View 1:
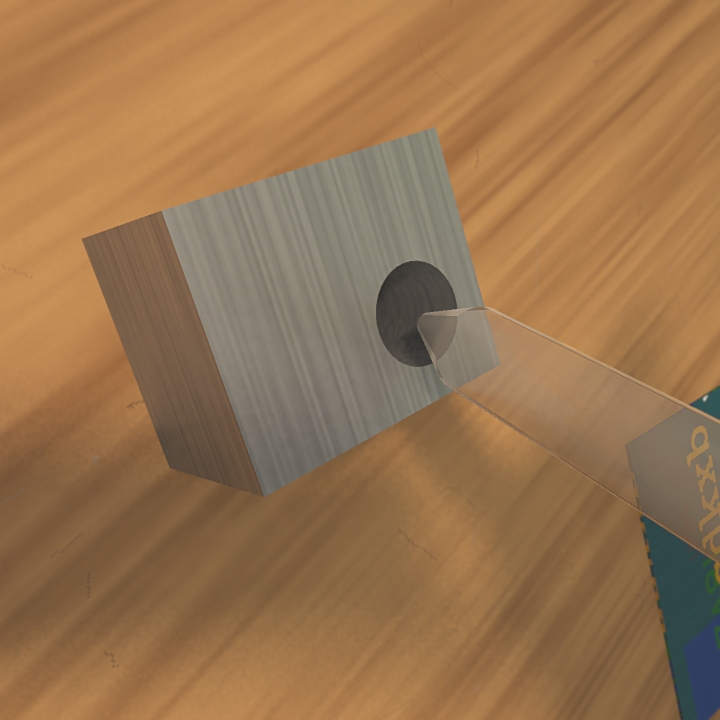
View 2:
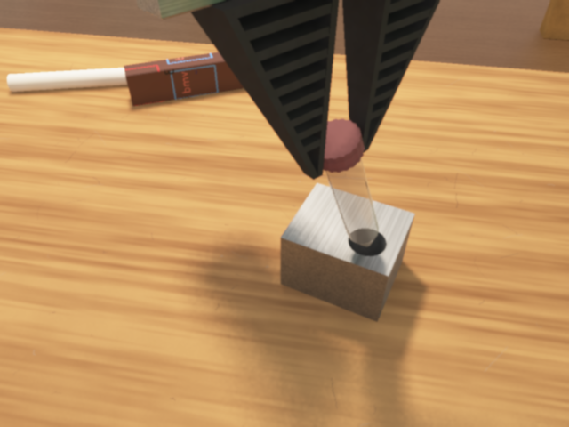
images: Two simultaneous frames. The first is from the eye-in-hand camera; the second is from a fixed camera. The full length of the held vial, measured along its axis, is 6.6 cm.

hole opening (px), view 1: (418, 313)
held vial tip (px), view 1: (425, 322)
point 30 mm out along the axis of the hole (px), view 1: (579, 305)
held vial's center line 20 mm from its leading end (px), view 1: (514, 373)
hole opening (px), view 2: (367, 241)
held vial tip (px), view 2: (366, 243)
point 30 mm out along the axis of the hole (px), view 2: (377, 186)
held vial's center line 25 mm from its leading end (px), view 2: (357, 210)
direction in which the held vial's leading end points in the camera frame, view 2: [0.28, 0.53, 0.80]
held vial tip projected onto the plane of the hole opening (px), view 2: (366, 244)
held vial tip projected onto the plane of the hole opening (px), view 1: (422, 322)
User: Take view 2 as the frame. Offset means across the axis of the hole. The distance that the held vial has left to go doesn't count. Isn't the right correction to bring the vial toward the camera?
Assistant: No
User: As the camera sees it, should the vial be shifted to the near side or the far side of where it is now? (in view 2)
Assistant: the far side
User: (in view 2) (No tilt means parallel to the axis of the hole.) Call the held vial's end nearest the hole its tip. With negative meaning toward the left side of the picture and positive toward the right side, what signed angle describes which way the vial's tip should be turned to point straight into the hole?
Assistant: -13°
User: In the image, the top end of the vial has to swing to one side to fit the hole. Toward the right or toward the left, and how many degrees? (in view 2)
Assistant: Toward the right, 13°
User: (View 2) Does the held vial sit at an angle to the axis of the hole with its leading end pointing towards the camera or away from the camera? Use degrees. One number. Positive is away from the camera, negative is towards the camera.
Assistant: +16
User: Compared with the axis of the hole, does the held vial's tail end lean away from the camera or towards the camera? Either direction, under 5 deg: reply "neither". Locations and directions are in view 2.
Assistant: towards
